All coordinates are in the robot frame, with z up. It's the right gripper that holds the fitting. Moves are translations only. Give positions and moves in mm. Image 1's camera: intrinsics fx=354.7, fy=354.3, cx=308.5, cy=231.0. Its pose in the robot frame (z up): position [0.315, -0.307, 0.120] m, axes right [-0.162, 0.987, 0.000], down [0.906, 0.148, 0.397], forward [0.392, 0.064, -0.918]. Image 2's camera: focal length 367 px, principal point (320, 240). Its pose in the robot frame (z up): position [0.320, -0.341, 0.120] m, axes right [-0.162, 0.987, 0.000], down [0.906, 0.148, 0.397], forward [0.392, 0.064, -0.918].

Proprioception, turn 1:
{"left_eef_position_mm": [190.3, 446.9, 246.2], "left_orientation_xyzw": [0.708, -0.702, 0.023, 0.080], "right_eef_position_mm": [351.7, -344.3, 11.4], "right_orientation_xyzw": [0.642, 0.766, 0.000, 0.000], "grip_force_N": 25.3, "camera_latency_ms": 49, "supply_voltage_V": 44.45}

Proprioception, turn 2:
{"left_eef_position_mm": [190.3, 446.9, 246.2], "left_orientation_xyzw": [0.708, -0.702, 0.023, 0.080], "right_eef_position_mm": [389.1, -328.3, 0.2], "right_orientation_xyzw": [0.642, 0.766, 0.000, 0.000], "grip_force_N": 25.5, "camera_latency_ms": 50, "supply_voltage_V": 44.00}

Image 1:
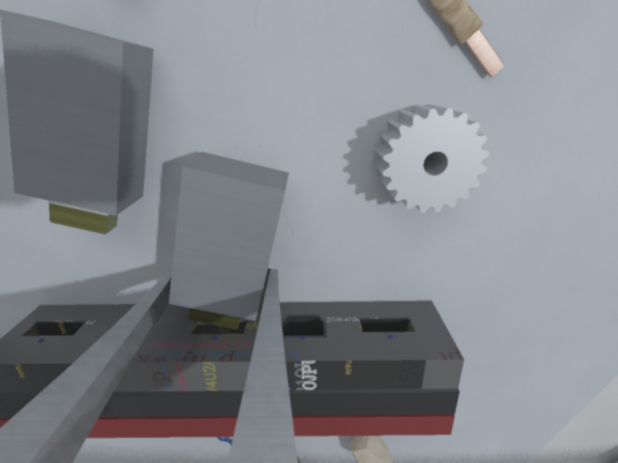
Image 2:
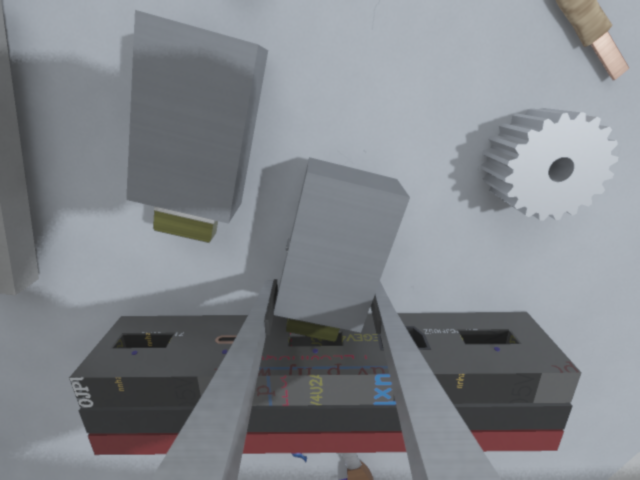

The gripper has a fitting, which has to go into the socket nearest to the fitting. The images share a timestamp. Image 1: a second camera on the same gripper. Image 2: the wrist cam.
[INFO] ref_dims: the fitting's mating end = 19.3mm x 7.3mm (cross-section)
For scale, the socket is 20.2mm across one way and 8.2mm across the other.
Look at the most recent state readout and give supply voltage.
44.00 V
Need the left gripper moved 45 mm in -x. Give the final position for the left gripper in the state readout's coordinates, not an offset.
[145.3, 446.9, 246.2]
